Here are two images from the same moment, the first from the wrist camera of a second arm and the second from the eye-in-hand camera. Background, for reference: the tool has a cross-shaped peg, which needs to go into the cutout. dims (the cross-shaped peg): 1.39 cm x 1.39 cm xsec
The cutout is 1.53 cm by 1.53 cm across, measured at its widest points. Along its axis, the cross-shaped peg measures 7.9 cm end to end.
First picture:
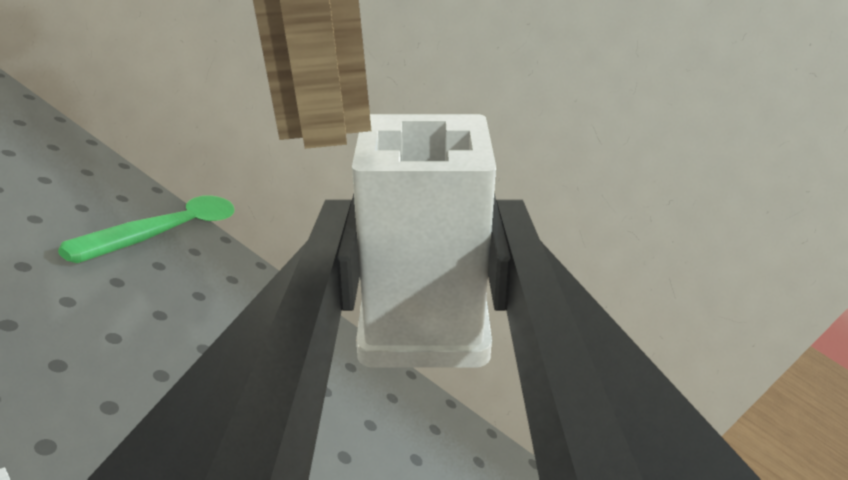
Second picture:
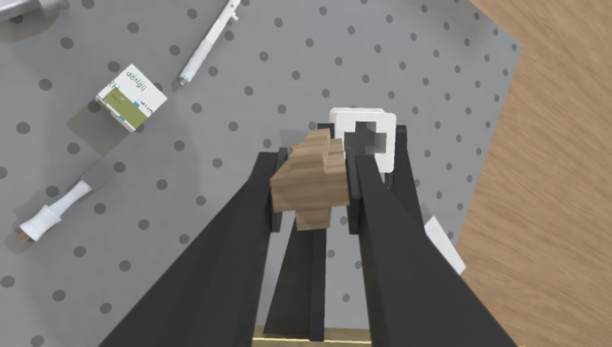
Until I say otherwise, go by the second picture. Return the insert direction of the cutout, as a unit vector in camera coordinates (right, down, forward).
[0.03, -0.15, 0.99]
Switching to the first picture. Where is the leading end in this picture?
[325, 127]
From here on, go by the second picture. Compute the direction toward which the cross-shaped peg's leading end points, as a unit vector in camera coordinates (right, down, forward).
[0.07, -0.16, 0.99]
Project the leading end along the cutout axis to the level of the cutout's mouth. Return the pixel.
[322, 147]
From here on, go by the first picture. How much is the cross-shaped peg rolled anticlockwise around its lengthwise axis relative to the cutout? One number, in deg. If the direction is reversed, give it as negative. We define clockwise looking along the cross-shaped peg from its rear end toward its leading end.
7.7
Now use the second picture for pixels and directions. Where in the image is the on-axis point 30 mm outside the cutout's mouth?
[375, 150]
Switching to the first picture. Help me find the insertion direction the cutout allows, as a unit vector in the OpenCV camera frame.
[0.00, 0.83, 0.56]
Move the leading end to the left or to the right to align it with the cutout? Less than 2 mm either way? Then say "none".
Right
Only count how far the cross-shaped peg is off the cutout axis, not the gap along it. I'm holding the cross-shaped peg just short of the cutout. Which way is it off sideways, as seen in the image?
Left.
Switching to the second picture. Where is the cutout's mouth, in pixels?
[365, 142]
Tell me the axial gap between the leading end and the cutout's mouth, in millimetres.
3.2
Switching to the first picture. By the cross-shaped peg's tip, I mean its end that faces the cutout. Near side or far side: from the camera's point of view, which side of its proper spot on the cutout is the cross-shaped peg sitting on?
Near side
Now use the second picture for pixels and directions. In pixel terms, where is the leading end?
[323, 148]
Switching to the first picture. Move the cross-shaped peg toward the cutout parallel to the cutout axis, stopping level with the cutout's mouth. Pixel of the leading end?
[327, 146]
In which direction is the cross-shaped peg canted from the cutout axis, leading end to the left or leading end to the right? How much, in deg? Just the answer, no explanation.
2.5° right
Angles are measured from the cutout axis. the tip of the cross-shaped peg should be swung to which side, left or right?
left
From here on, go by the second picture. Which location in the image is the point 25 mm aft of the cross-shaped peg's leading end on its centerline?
[320, 157]
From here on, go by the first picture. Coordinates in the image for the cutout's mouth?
[424, 140]
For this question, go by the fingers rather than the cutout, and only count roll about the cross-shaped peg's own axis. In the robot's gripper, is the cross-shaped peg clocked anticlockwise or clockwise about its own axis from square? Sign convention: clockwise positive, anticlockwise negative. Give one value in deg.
-7.7
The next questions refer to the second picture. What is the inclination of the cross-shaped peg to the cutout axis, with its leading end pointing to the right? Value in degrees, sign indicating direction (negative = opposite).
2.5
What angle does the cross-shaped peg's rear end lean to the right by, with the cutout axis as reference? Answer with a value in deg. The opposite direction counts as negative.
-2.5
